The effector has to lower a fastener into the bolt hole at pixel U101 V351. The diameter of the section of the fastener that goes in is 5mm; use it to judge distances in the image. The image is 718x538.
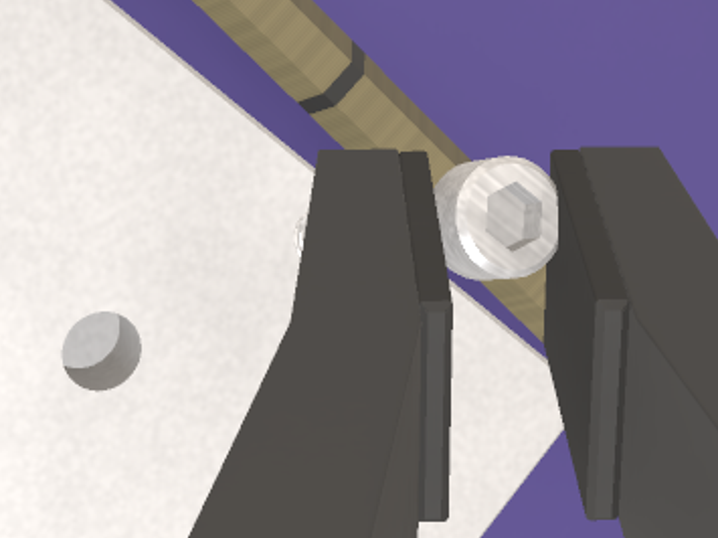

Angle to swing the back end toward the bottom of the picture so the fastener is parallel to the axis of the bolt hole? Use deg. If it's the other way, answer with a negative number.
16
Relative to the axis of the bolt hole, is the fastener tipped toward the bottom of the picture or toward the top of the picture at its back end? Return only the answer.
Up
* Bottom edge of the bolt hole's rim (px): [102, 390]
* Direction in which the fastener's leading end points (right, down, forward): [-0.38, 0.07, 0.92]
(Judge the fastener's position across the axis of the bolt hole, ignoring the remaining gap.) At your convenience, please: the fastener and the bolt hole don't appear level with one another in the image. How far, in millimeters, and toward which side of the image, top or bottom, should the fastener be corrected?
Toward the bottom, 10.1 mm
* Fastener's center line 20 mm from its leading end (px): [441, 224]
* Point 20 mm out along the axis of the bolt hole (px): [177, 430]
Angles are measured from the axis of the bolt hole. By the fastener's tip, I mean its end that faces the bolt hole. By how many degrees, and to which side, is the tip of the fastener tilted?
4° to the left
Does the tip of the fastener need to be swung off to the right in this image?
Yes.
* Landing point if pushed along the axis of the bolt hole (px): [280, 211]
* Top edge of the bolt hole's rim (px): [101, 311]
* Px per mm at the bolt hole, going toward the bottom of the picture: 12.3
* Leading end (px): [322, 238]
